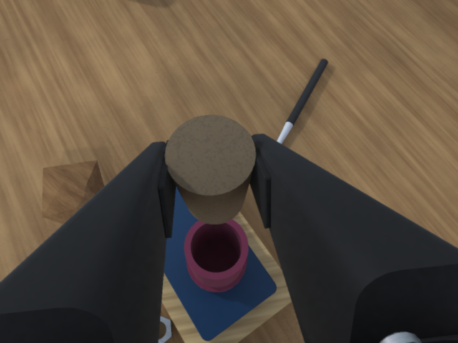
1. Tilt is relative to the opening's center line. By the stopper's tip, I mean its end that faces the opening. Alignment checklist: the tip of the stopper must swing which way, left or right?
left

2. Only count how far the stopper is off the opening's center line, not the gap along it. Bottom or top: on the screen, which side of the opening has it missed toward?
top

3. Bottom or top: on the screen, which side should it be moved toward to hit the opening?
bottom

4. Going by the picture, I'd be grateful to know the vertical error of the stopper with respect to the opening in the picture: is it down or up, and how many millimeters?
Up, 10.4 mm
